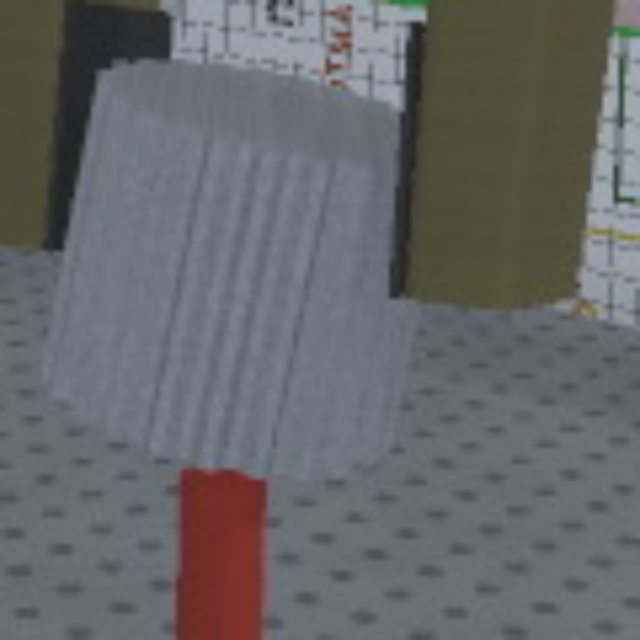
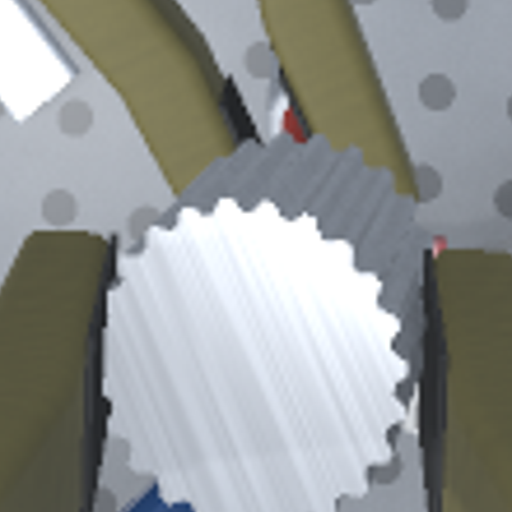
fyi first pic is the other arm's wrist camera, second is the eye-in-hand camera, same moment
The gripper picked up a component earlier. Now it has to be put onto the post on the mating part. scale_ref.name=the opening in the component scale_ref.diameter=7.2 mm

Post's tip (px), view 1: (223, 475)
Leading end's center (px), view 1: (216, 400)
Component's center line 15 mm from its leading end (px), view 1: (254, 216)
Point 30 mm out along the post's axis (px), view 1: (233, 100)
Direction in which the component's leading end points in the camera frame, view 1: [-0.20, 0.97, 0.13]
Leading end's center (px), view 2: (301, 276)
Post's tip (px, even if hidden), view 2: (311, 291)
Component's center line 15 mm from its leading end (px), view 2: (268, 330)
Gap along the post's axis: 0.7 cm
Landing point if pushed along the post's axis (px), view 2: (301, 251)
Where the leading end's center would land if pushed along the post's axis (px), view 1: (213, 490)
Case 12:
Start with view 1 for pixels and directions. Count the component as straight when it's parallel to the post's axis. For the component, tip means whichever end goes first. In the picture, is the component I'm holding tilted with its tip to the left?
Yes
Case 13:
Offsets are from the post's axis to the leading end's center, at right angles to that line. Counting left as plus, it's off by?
1 mm
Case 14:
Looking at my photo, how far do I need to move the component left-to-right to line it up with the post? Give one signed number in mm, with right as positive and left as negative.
+1 mm
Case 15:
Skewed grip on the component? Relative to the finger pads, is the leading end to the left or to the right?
Left
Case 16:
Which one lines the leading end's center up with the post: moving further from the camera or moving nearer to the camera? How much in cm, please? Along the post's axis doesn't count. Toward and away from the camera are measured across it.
0.4 cm further
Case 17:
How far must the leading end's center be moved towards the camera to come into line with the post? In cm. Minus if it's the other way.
-0.4
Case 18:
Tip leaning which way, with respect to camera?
Away from the camera.
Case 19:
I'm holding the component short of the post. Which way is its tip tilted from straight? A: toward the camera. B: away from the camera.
B
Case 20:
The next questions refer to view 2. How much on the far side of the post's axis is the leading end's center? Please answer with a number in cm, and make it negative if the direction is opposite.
-0.4
